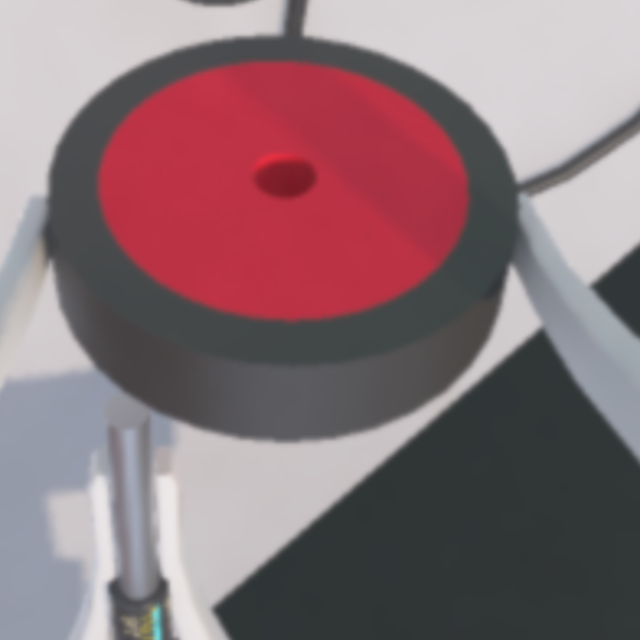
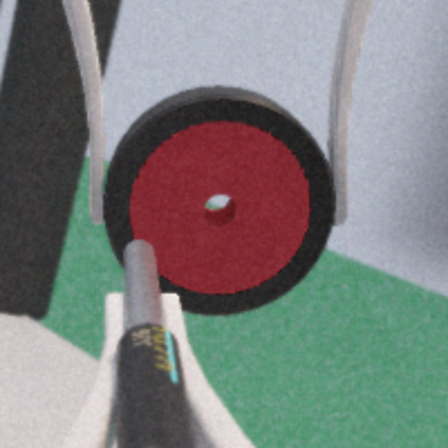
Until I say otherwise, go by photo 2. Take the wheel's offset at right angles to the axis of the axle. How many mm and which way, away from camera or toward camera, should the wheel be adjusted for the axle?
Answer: 4.6 mm toward the camera.
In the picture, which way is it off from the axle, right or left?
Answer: right
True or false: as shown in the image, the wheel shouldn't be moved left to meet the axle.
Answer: False
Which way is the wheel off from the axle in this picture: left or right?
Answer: right
